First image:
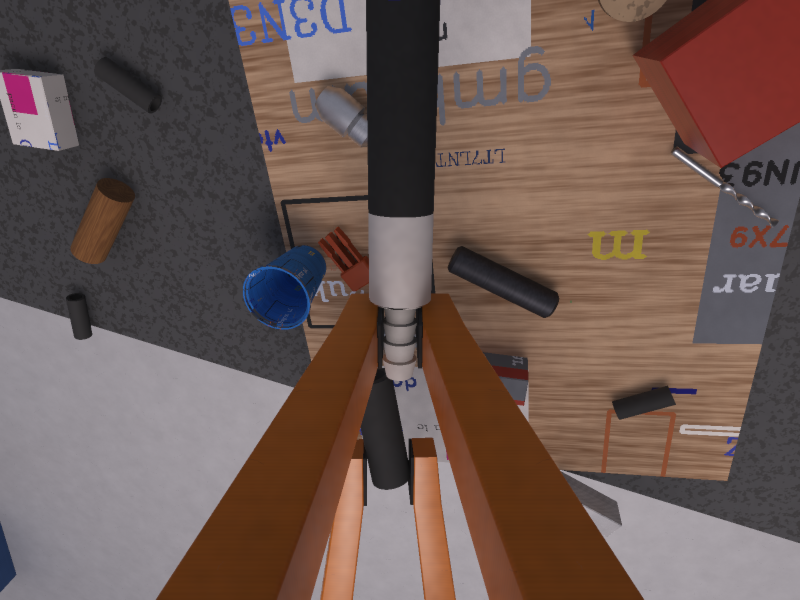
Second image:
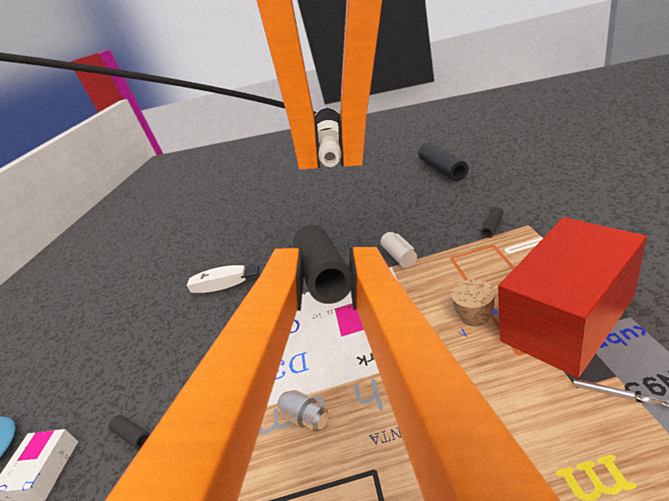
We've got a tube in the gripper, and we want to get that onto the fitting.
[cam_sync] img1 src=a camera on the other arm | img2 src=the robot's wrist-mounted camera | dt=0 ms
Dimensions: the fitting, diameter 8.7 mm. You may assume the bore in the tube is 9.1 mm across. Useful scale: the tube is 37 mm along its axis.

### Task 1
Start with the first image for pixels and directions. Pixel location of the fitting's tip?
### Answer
x=399, y=374

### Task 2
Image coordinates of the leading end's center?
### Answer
x=370, y=375

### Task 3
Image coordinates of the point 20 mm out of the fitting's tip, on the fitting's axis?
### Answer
x=398, y=440

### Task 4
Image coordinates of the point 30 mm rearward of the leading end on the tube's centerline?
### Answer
x=387, y=458

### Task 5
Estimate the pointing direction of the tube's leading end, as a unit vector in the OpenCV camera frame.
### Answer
[-0.17, -0.95, -0.24]

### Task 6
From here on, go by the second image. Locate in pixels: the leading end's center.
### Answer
x=310, y=242

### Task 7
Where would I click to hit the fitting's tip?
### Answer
x=330, y=157

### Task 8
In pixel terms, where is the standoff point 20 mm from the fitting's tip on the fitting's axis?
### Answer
x=331, y=171

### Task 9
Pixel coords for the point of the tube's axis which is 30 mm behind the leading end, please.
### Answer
x=326, y=273

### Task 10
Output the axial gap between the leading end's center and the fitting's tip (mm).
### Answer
15 mm

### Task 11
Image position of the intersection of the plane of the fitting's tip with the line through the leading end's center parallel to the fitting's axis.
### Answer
x=311, y=227

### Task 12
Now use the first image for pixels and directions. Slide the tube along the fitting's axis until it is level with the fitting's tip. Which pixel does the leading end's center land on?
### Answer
x=370, y=333

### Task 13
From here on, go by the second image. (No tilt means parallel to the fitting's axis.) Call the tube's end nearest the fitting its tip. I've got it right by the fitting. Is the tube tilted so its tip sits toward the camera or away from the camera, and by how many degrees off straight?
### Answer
Tip away from the camera, 6°

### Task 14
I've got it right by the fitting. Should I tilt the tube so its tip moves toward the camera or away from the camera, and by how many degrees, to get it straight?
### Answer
Tip toward the camera, 6°

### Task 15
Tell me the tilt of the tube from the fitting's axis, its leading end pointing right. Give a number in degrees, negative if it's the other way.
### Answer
-10

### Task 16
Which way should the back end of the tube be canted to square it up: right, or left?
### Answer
It should be canted left.

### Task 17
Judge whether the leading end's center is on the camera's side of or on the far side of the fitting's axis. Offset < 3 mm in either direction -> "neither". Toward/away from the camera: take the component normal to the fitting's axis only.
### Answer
Far side

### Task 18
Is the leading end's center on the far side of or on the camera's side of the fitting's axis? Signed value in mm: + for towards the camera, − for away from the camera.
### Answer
-28

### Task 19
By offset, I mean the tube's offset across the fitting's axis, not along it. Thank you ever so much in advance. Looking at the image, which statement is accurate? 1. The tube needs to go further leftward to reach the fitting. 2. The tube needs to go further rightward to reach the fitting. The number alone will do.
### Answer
2

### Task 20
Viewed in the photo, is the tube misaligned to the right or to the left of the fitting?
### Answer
Left

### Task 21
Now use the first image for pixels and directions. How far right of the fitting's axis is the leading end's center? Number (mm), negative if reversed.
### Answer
-8
